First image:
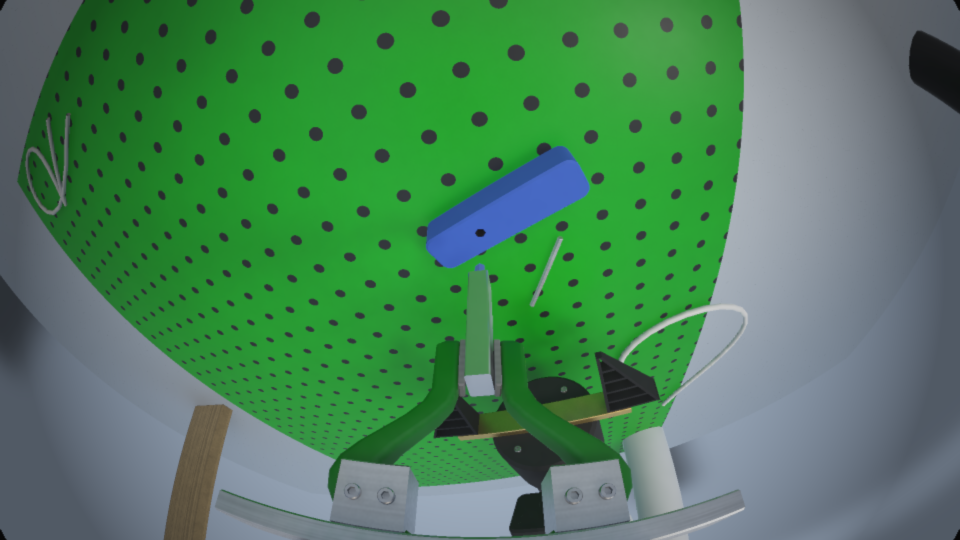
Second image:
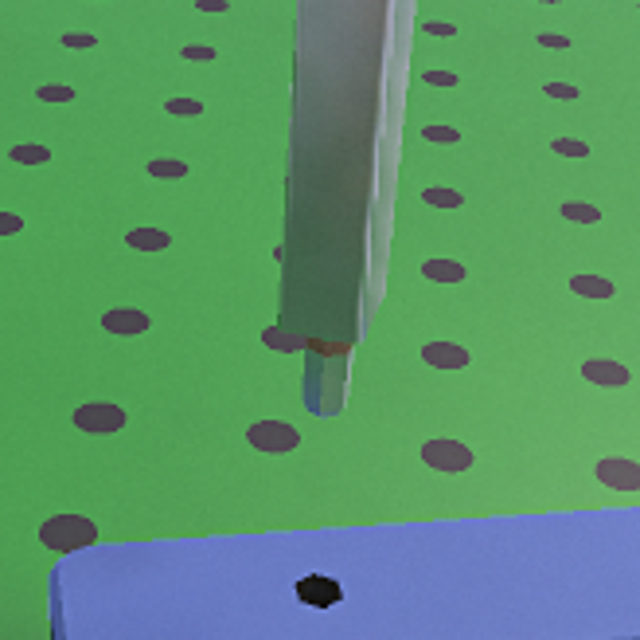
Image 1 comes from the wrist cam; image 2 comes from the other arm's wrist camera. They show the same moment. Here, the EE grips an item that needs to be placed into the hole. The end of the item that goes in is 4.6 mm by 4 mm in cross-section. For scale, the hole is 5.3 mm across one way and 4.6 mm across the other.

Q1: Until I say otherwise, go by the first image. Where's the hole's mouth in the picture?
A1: (480, 232)

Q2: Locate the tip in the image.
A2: (480, 266)

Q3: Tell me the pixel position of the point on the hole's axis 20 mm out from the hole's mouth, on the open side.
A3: (483, 261)

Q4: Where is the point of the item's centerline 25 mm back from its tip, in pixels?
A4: (480, 308)

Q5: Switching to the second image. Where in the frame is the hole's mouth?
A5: (318, 591)

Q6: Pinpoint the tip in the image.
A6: (324, 409)

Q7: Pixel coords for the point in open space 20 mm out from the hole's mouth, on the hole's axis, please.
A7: (339, 436)

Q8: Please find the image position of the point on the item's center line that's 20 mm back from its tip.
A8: (341, 203)

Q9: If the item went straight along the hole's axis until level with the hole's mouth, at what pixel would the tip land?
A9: (302, 587)

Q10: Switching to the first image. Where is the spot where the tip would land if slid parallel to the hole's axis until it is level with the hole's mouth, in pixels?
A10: (476, 233)

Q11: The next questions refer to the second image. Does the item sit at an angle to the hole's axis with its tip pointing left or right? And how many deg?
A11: 2° right

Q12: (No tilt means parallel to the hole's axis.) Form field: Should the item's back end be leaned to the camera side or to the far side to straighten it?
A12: The back end should be leaned 6° to the camera side.

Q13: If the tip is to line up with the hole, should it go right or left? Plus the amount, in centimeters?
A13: 0.2 cm right
